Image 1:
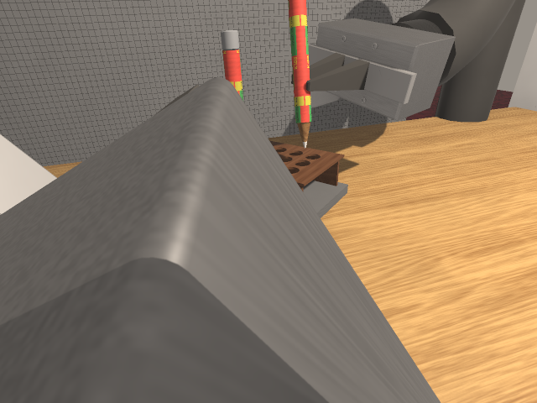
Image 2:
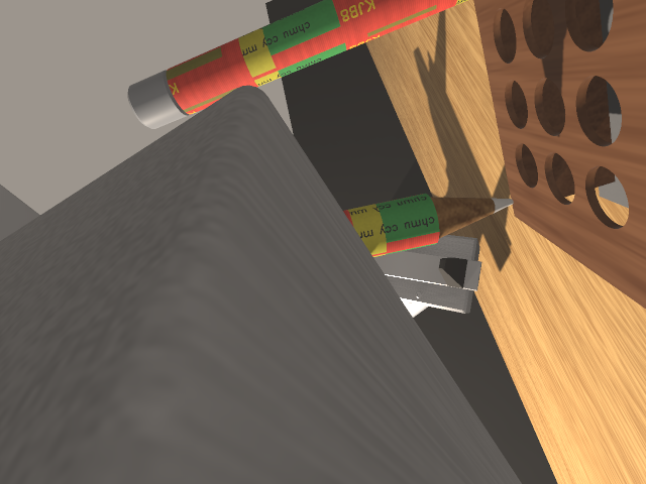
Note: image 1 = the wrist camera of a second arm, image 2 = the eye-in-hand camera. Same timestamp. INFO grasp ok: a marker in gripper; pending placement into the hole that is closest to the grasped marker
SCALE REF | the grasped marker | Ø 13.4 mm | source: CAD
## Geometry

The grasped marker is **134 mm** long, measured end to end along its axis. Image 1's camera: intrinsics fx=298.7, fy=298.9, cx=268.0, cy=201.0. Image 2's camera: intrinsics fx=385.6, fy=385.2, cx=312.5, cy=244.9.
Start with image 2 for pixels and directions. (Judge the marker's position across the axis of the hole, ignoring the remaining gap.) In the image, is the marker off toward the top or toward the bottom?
Bottom
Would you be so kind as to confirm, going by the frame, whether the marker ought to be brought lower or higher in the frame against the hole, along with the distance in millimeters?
Higher, 2 mm
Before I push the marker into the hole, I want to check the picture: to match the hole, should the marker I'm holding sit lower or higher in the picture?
higher
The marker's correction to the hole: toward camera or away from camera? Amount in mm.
Away from camera, 2 mm.
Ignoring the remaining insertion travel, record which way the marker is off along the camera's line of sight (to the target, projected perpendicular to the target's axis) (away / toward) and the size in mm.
Toward, 2 mm
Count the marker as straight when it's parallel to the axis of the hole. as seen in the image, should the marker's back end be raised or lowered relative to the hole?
it should be lowered.
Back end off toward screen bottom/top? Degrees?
Toward screen top, 5.6°
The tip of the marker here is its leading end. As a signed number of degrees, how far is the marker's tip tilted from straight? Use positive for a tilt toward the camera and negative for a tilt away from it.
-10.0°
